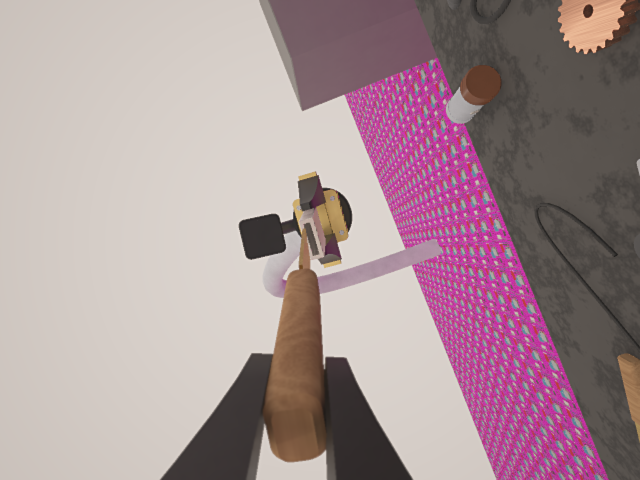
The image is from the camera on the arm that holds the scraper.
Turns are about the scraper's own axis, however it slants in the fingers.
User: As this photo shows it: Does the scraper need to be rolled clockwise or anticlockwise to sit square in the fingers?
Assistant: clockwise

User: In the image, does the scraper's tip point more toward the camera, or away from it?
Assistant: away
